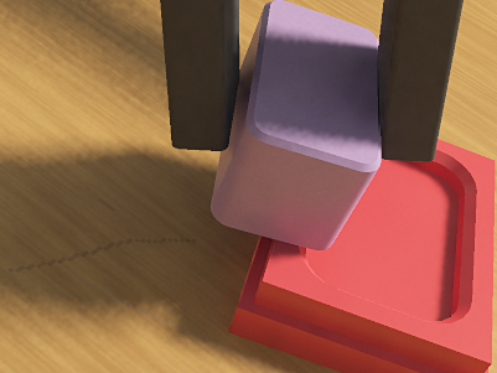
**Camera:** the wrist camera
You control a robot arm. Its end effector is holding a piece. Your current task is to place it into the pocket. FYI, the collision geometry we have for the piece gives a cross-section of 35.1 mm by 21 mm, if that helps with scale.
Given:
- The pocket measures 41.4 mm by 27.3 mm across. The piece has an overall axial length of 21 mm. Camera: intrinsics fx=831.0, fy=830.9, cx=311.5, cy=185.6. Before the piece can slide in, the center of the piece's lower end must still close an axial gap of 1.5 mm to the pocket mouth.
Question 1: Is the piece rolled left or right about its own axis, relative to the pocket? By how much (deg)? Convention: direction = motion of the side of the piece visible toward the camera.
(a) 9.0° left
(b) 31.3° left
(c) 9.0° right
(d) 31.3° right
c
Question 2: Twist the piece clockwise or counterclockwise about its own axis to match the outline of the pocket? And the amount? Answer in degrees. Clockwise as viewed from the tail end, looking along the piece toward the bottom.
9.0° clockwise
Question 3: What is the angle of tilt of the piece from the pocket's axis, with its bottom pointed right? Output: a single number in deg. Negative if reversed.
-3.3
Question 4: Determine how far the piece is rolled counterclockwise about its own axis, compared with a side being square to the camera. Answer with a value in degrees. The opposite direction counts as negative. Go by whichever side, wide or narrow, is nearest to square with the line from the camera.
13.4
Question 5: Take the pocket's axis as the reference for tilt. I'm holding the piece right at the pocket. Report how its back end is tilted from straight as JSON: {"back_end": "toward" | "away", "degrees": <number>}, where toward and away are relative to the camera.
{"back_end": "toward", "degrees": 2.9}
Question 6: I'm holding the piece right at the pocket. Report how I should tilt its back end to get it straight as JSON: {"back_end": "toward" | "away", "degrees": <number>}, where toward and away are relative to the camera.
{"back_end": "away", "degrees": 2.9}
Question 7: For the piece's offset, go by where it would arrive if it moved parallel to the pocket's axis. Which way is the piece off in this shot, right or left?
It's off to the left.
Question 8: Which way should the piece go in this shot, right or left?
It should go right.
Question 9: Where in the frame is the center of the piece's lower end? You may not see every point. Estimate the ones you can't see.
x=278, y=164
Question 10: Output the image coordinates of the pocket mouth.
x=395, y=212
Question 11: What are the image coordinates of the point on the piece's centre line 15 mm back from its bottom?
x=307, y=103
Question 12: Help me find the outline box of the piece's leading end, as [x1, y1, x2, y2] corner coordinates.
[212, 87, 333, 252]
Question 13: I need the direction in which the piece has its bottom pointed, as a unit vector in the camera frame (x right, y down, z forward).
[-0.34, 0.64, 0.69]
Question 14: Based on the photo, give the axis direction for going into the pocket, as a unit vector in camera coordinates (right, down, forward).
[-0.31, 0.69, 0.65]
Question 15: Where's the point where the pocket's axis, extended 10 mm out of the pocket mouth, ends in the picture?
x=417, y=172
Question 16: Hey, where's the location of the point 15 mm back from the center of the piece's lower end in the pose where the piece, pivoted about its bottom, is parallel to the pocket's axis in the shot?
x=304, y=98
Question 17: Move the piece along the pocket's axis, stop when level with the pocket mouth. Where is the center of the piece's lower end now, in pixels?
x=276, y=170
